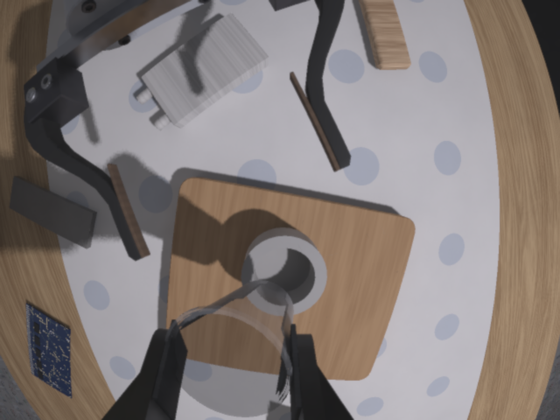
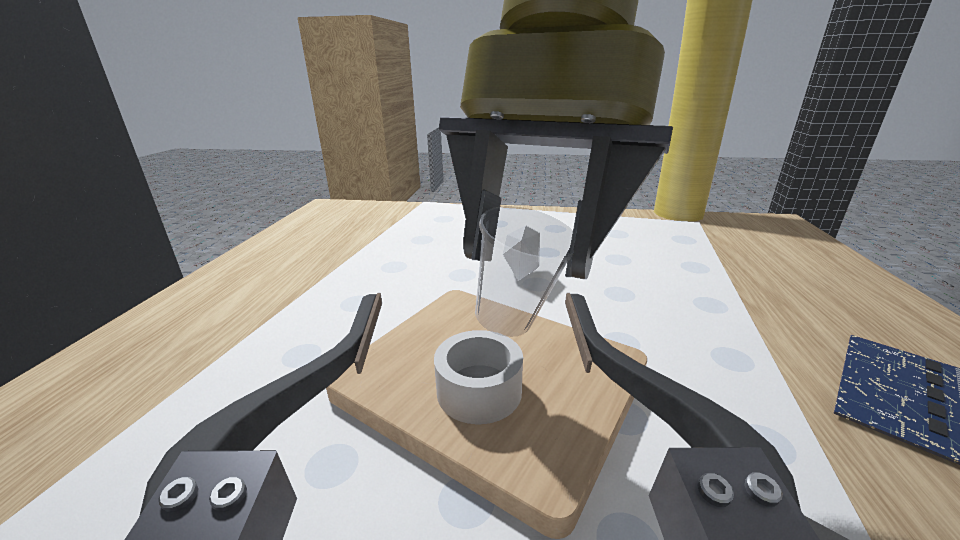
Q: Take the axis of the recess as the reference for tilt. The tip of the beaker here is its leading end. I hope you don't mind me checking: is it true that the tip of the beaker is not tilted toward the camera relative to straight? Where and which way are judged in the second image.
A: Yes
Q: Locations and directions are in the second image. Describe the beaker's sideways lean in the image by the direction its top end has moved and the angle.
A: Right, 13°
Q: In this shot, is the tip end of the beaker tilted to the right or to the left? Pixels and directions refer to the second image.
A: It's tilted to the left.
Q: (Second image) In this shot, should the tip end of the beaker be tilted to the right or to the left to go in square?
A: It should be tilted to the right.
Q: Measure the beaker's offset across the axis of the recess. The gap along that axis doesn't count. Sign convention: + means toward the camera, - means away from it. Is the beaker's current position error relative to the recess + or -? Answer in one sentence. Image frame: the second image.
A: The error is -.
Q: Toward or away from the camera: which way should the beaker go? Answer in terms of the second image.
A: Toward the camera
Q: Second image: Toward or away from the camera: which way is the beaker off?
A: Away from the camera
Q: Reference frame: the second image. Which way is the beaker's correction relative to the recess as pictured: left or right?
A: Left
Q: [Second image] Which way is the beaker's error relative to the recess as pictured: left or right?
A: Right
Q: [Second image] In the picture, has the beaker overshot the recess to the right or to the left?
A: It has overshot to the right.
